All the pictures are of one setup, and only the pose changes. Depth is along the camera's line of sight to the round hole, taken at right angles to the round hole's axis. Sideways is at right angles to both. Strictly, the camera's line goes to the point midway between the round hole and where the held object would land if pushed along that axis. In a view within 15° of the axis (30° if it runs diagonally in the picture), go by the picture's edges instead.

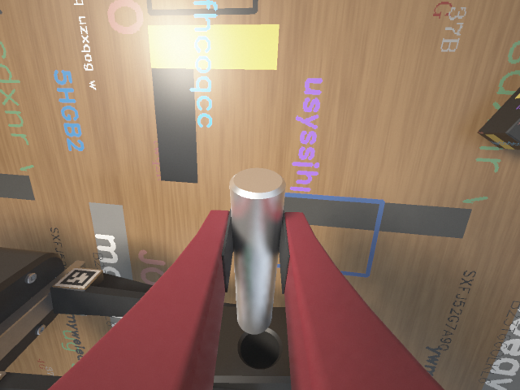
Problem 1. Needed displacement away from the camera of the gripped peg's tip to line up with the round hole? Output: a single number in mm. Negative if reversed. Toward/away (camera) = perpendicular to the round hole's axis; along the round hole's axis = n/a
-1
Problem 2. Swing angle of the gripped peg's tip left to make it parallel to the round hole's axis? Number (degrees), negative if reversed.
-1
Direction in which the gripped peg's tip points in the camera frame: [-0.03, 0.82, 0.57]
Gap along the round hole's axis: 16 mm

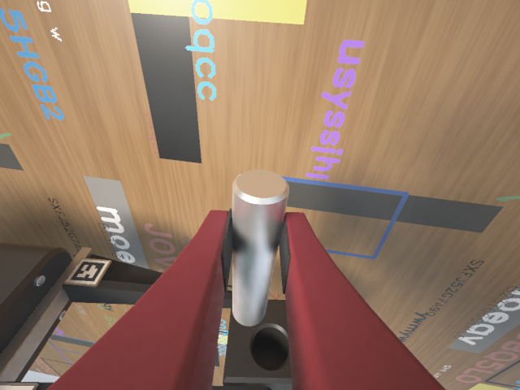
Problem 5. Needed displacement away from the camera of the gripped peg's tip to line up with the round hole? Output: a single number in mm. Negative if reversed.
-5
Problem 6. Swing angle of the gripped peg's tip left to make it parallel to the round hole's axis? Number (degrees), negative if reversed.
-2
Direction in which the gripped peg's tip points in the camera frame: [-0.08, 0.78, 0.62]
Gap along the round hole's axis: 23 mm

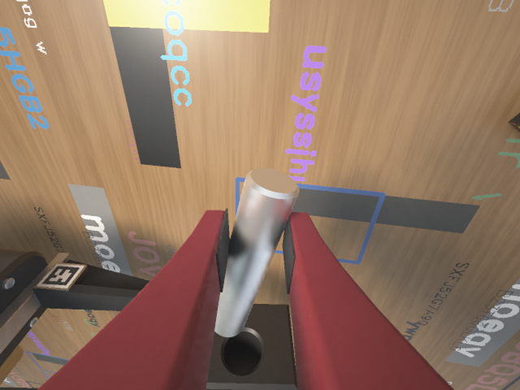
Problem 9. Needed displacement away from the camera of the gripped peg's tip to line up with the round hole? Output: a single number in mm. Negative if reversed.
-3
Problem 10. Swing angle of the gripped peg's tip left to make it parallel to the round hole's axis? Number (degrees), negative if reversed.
-13
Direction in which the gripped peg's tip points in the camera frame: [-0.25, 0.82, 0.52]
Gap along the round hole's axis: 22 mm

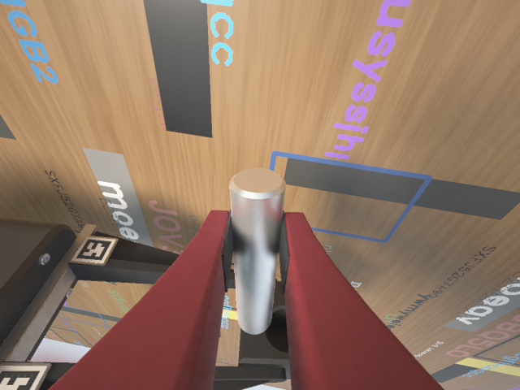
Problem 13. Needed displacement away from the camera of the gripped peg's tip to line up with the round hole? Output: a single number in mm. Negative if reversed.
6
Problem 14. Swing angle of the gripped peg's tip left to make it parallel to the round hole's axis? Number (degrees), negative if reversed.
5
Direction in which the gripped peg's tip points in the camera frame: [-0.03, 0.82, 0.57]
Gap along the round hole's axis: 14 mm

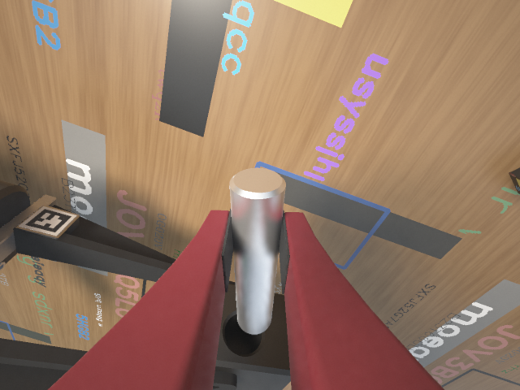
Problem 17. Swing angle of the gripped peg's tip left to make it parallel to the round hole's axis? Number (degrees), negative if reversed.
13
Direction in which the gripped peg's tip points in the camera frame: [-0.03, 0.82, 0.57]
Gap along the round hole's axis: 13 mm

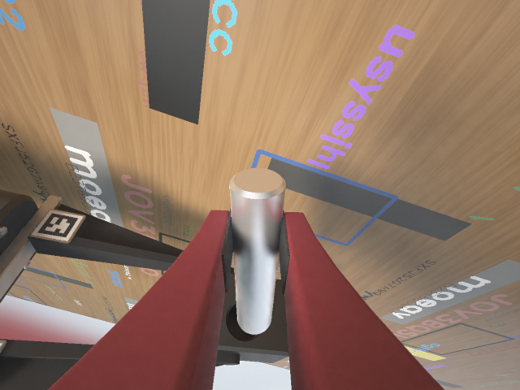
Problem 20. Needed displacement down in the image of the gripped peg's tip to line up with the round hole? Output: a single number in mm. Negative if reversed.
-5
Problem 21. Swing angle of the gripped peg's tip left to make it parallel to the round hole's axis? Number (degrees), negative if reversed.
13
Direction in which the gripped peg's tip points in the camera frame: [-0.03, 0.82, 0.57]
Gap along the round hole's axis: 24 mm

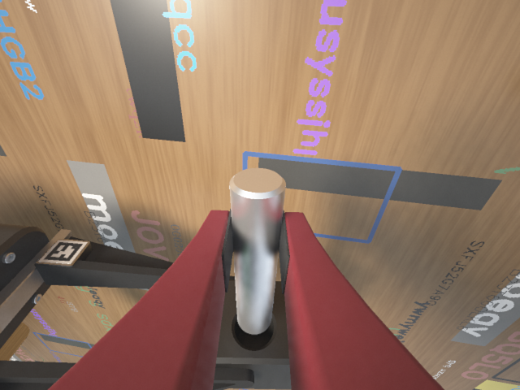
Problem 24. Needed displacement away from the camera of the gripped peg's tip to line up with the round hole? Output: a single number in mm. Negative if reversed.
0
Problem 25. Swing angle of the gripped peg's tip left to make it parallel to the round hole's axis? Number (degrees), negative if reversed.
0
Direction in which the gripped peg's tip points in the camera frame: [-0.03, 0.82, 0.57]
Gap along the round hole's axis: 7 mm

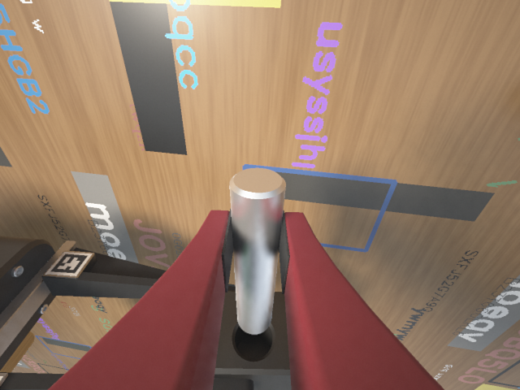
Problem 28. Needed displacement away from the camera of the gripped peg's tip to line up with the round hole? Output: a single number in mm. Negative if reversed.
-1
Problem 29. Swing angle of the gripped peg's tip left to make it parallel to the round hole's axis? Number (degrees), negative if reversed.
0
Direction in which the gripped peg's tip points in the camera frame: [-0.03, 0.82, 0.57]
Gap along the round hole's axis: 16 mm
